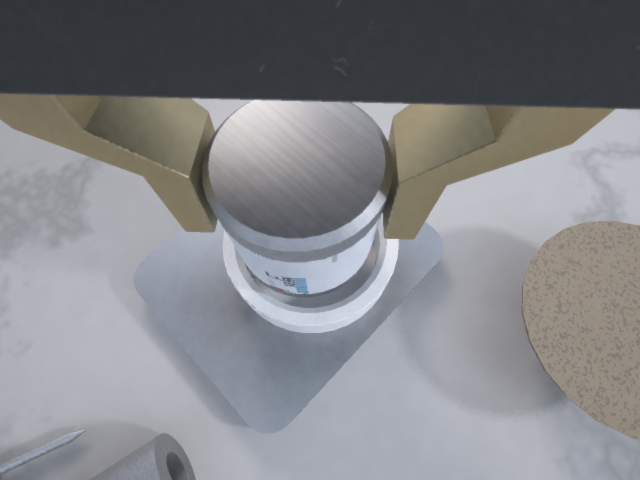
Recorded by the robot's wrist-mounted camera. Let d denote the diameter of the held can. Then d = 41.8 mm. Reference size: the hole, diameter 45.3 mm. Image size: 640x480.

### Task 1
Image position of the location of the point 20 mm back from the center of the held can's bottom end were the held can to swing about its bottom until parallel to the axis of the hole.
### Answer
[302, 206]

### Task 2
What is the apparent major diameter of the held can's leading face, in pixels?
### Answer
117 px

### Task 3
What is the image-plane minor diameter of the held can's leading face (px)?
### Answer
107 px

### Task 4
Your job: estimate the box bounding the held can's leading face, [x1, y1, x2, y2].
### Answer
[247, 185, 364, 292]

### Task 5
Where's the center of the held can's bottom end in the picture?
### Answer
[306, 235]

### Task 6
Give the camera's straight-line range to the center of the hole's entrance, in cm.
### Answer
11.7 cm

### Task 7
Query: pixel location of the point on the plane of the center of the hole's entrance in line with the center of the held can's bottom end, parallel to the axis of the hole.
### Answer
[306, 235]

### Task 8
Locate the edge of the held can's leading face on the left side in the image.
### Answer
[247, 241]

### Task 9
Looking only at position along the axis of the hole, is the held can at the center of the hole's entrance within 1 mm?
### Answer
yes

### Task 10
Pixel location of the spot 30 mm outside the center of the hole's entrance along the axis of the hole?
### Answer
[305, 189]

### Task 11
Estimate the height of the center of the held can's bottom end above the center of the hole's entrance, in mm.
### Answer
0.2 mm

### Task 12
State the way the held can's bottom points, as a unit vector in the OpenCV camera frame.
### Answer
[0.01, 0.37, 0.93]

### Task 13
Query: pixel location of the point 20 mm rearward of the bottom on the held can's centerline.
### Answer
[302, 206]
